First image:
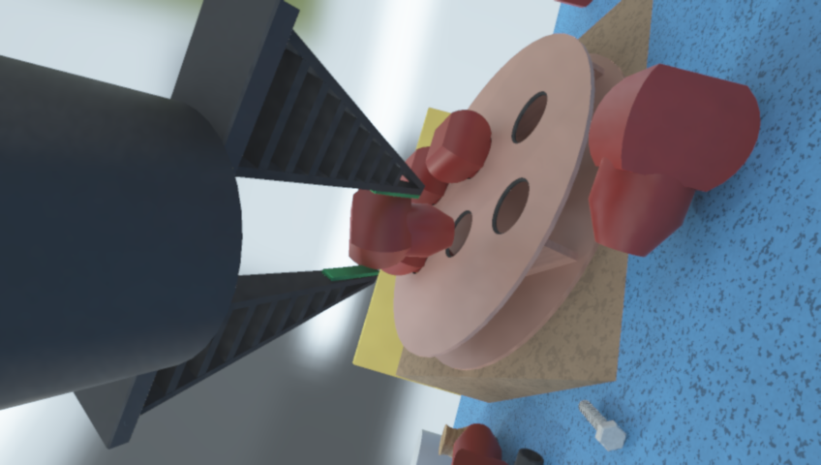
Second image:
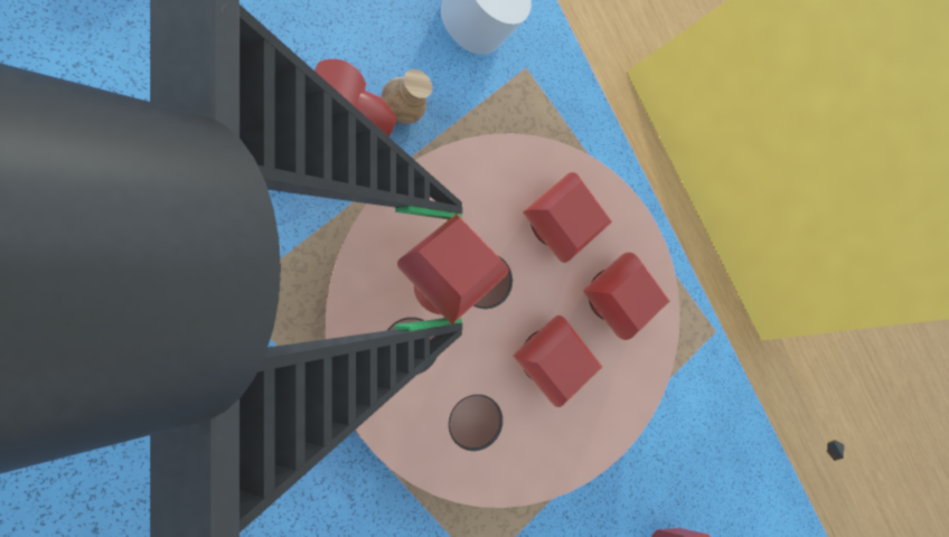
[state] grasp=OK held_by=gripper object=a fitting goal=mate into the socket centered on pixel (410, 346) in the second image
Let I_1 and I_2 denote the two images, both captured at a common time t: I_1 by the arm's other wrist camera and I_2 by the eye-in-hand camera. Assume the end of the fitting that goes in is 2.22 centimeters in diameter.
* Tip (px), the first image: (450, 232)
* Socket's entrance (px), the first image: (509, 205)
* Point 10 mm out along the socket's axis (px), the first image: (488, 195)
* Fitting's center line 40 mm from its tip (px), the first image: (355, 226)
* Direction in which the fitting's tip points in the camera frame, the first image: [0.98, 0.06, 0.17]
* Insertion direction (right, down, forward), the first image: [0.88, 0.38, 0.27]
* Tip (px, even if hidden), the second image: (437, 295)
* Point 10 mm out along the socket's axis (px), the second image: (414, 349)
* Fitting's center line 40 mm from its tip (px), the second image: (459, 258)
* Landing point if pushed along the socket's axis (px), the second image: (431, 293)
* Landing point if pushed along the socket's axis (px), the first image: (476, 243)

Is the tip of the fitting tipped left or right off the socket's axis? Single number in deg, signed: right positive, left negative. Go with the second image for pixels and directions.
1

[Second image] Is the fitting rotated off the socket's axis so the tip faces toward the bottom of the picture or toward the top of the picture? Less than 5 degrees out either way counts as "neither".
Down

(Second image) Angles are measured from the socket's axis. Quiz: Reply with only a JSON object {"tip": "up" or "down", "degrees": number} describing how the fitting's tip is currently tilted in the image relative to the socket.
{"tip": "down", "degrees": 21}

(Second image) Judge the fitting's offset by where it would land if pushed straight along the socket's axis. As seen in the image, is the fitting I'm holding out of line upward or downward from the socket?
upward

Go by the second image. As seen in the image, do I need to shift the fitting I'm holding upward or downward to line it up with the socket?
downward

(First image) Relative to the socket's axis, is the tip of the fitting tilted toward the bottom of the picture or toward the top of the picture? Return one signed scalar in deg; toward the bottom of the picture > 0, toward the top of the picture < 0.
-20

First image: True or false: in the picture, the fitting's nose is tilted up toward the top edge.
True

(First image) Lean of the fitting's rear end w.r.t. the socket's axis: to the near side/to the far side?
Far side

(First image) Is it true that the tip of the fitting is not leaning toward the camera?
No

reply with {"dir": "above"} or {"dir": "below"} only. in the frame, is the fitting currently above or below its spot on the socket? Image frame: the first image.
{"dir": "below"}

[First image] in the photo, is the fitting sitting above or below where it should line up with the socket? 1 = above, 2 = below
2
